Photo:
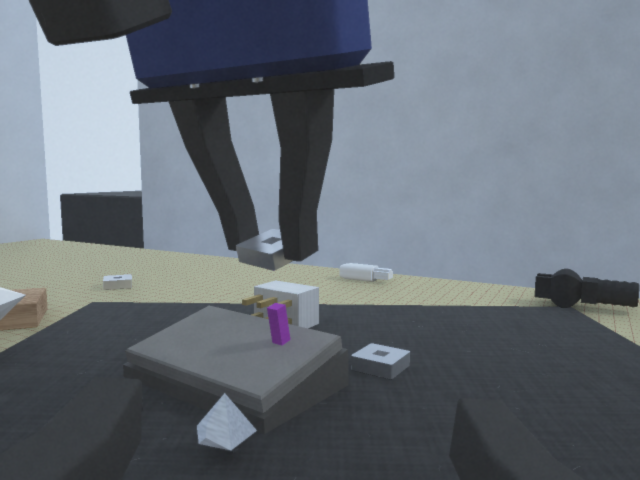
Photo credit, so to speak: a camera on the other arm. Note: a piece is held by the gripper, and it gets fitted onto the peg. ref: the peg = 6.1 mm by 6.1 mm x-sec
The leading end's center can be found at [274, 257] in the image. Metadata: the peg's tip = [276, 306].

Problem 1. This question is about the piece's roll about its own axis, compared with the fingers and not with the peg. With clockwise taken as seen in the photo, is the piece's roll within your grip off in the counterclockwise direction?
No
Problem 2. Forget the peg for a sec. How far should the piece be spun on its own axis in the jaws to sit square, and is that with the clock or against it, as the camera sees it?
5 degrees against the clock
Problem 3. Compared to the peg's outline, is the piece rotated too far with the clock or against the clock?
with
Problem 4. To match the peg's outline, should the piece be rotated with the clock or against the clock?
against
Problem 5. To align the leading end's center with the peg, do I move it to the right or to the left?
left
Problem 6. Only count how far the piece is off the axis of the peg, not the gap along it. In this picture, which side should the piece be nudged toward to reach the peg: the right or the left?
It should be nudged toward the left.
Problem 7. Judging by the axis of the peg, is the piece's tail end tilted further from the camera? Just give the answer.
no
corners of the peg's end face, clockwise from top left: [266, 307], [275, 302], [285, 304], [276, 310]
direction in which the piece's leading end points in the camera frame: [0.12, 0.93, 0.34]
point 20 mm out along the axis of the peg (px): [269, 265]
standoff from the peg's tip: 2.41 cm
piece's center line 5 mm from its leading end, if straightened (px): [272, 246]
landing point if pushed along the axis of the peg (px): [281, 306]
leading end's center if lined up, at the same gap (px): [268, 257]
